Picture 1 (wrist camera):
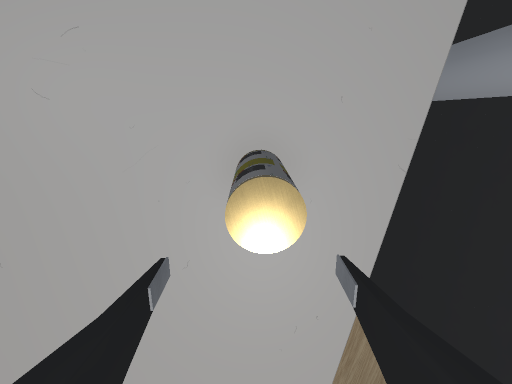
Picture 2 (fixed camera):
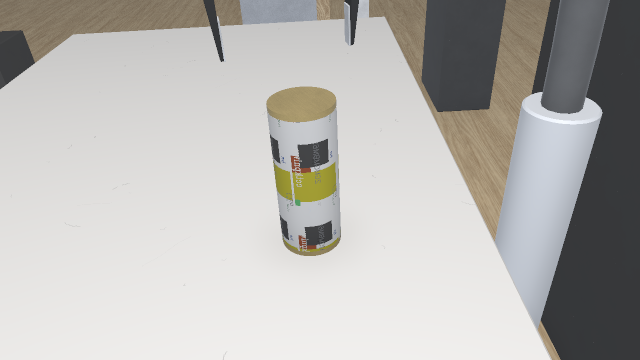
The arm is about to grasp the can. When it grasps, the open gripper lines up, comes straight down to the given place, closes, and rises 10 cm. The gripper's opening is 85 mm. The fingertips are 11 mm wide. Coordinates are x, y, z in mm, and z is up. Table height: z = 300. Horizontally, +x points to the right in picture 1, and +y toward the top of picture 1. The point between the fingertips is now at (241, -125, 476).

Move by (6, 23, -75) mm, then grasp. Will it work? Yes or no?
Yes

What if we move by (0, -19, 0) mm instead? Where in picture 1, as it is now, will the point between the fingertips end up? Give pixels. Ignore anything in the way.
(253, 296)

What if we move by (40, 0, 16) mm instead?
(340, 282)

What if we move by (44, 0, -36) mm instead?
(322, 235)
